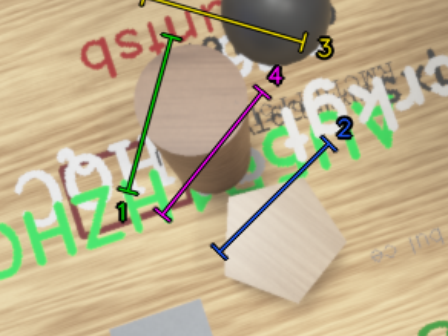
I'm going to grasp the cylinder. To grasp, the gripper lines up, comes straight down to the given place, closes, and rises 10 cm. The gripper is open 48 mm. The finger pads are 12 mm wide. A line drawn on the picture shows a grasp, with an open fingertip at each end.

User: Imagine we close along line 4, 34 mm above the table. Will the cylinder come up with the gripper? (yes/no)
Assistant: yes
